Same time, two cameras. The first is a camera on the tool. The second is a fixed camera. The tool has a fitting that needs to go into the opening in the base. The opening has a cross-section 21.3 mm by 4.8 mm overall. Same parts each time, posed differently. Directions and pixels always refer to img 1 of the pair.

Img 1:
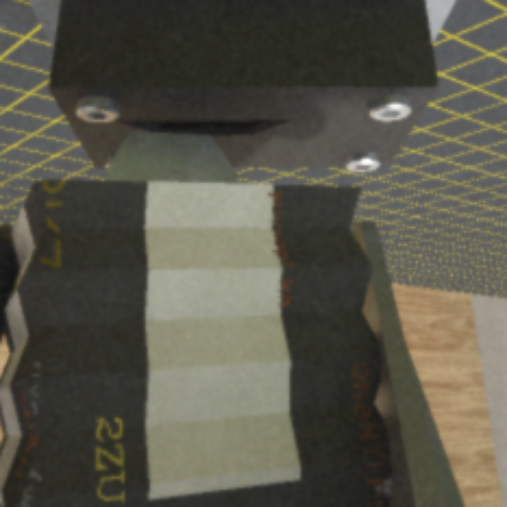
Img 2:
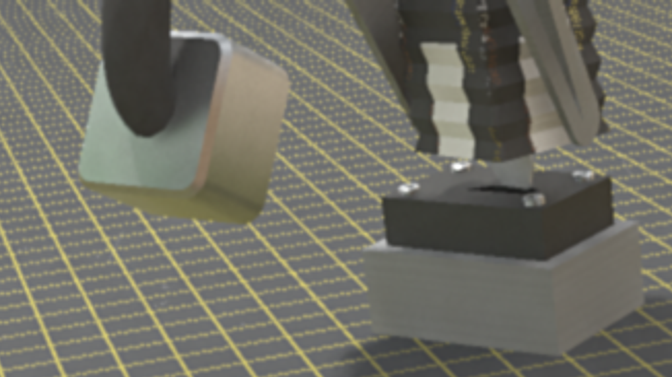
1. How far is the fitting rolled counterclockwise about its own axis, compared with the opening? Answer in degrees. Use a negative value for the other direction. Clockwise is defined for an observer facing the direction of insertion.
-20

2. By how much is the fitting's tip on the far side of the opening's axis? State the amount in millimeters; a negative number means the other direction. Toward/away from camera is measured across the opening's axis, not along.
-2.6

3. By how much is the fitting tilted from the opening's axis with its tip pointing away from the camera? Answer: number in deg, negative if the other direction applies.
0

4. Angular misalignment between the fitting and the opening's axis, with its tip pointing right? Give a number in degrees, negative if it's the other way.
-4

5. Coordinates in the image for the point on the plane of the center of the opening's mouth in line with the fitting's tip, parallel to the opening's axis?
x=170, y=121

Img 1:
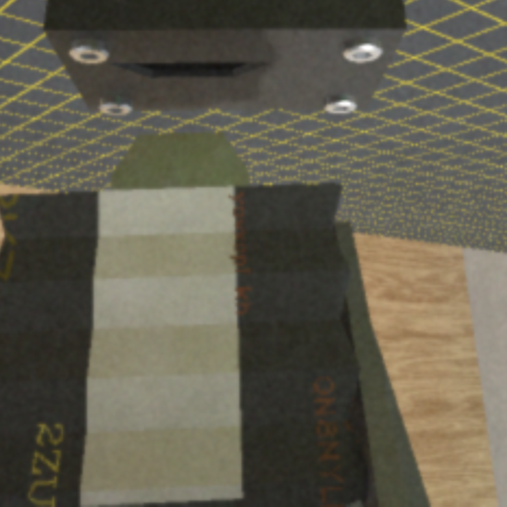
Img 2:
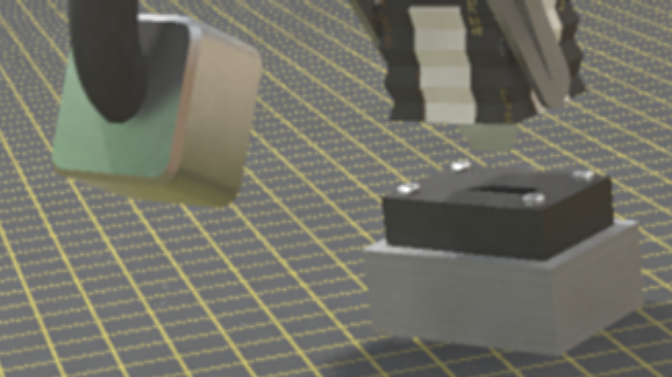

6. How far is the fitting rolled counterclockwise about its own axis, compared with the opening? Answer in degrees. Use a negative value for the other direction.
0

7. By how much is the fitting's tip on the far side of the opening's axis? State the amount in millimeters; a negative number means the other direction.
-6.0

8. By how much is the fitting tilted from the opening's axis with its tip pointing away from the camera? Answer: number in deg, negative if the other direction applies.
1

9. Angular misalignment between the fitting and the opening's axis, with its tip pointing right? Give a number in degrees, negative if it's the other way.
-1

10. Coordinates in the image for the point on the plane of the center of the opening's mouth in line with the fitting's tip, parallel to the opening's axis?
x=184, y=55
